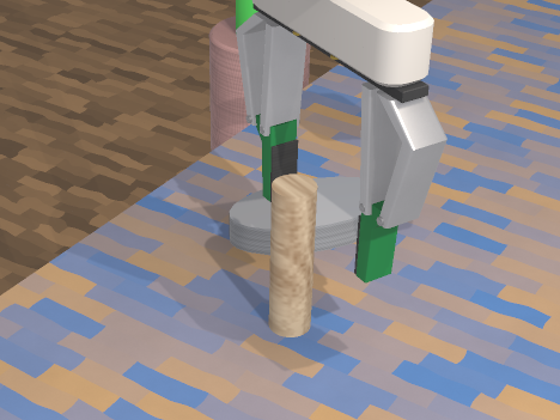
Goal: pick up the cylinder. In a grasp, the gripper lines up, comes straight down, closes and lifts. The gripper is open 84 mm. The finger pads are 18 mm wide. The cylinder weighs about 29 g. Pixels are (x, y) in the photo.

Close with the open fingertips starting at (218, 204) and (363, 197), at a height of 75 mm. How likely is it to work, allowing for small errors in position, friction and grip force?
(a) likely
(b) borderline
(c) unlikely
c
